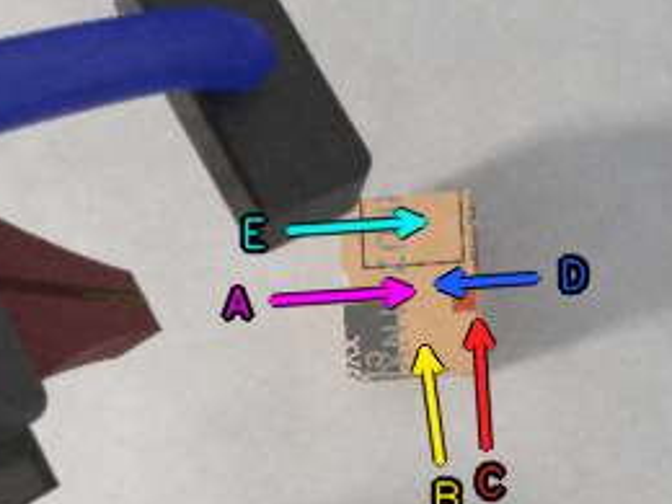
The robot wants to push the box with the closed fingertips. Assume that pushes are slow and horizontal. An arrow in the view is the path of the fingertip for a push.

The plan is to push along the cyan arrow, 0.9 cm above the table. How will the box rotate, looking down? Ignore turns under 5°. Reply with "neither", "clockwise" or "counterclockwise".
clockwise

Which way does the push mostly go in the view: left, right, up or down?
right

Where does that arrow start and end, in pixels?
From (290, 230) to (420, 221)
